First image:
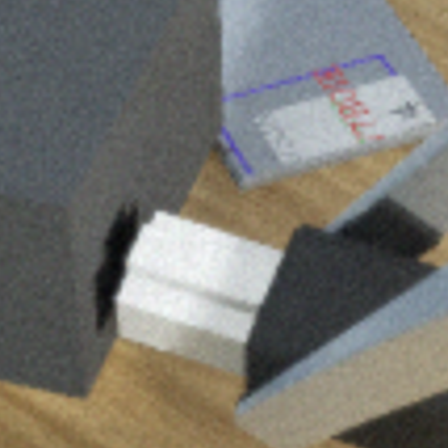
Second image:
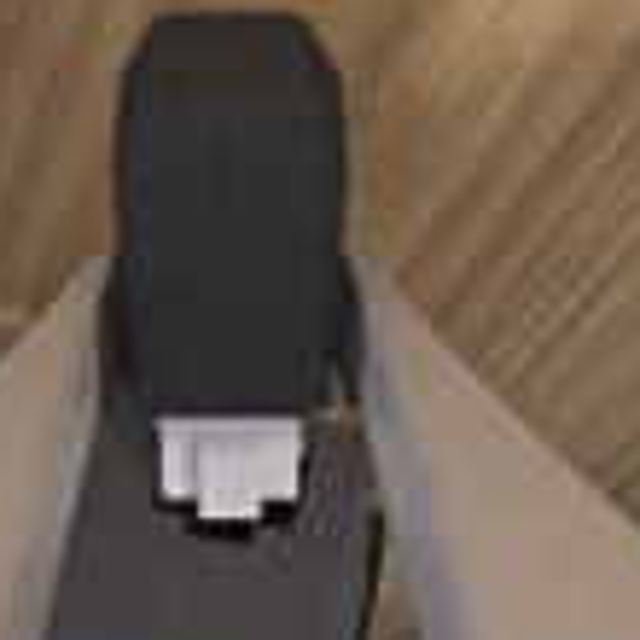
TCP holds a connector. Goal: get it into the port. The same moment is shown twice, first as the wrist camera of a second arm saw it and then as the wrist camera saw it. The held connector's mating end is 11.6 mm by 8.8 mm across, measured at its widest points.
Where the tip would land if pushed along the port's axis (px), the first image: (117, 269)
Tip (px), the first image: (136, 273)
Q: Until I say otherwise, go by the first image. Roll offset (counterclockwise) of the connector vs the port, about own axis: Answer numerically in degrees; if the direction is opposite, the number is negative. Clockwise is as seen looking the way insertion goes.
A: +13
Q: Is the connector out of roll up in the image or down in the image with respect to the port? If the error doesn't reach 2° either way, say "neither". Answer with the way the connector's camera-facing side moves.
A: Down
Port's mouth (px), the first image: (117, 268)
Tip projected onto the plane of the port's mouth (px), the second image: (231, 482)
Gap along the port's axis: 2 mm
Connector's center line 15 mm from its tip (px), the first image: (270, 316)
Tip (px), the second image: (230, 469)
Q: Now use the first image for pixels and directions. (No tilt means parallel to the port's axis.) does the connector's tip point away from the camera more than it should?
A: no
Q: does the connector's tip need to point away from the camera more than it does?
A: yes
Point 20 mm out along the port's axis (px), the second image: (216, 351)
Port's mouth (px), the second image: (231, 483)
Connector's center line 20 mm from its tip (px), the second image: (230, 316)
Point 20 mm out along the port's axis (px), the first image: (299, 306)
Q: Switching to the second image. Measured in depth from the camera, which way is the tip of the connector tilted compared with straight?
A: Toward the camera
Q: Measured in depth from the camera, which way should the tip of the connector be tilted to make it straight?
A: Away from the camera
